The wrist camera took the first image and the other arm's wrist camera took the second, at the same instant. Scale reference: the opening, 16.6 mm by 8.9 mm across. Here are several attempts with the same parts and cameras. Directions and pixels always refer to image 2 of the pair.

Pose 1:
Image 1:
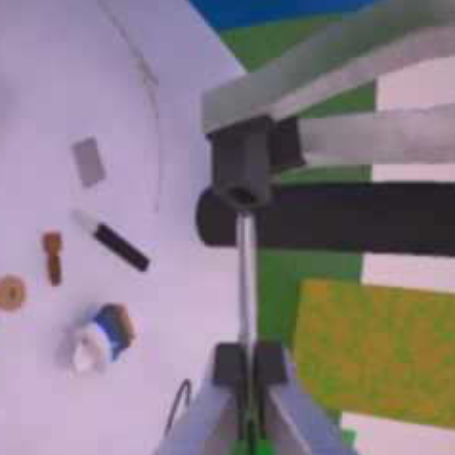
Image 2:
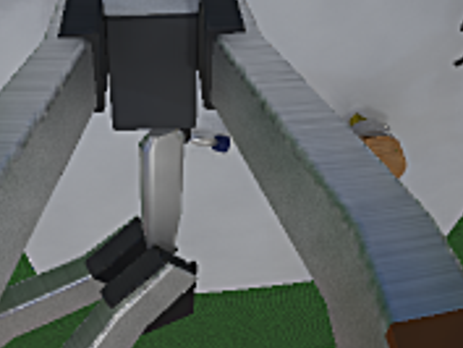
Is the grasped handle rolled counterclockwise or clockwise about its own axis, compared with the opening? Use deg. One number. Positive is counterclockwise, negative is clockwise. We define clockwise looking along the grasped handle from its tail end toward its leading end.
-25

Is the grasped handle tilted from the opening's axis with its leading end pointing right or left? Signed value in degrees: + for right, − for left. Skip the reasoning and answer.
1

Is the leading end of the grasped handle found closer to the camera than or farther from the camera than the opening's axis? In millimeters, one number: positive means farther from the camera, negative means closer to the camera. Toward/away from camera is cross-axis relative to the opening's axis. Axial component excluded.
-0.1

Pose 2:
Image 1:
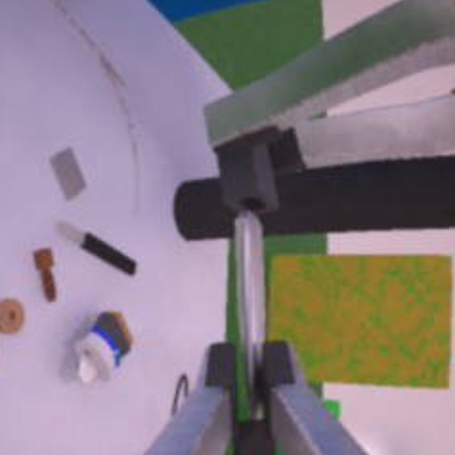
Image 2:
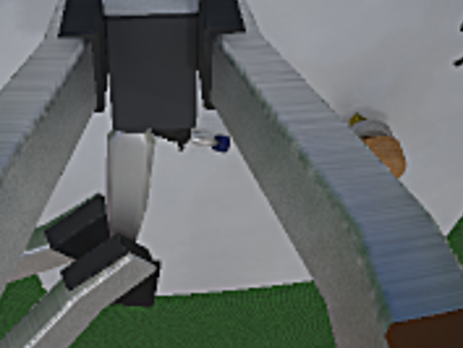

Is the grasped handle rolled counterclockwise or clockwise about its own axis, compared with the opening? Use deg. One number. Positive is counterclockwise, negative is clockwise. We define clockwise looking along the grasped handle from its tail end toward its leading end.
3

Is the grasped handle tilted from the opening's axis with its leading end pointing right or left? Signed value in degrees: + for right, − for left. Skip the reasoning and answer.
5

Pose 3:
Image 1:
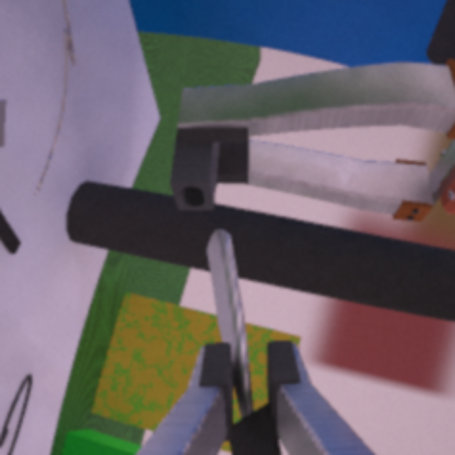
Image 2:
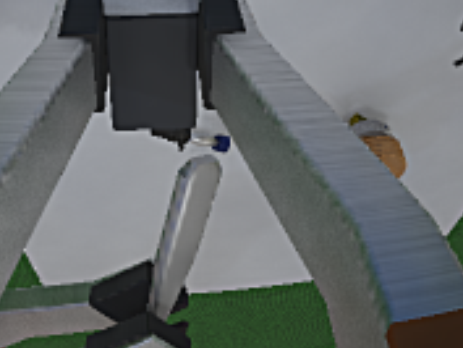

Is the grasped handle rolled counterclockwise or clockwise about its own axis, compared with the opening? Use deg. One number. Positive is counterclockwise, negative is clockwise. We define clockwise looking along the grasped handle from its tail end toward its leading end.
-28

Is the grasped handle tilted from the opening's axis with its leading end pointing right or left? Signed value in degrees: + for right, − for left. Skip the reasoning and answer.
12

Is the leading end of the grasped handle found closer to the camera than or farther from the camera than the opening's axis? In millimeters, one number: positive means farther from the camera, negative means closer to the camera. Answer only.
-8.6

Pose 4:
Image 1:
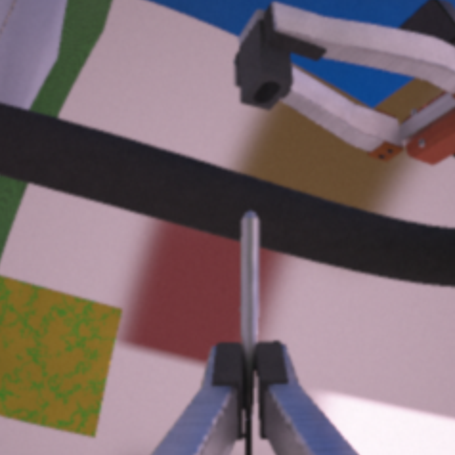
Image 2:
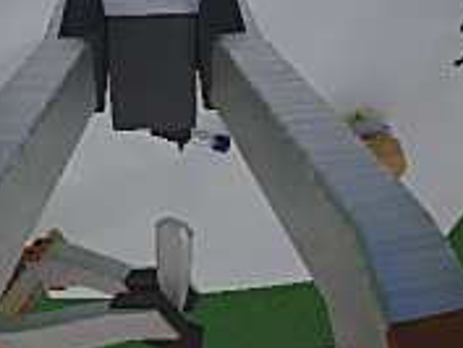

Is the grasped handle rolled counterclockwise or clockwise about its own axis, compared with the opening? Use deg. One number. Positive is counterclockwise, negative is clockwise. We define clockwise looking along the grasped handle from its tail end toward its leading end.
25

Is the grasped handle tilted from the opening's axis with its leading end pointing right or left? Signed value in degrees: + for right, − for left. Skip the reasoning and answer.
0

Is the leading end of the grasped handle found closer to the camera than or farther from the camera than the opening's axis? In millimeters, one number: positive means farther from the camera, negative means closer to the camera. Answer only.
7.2
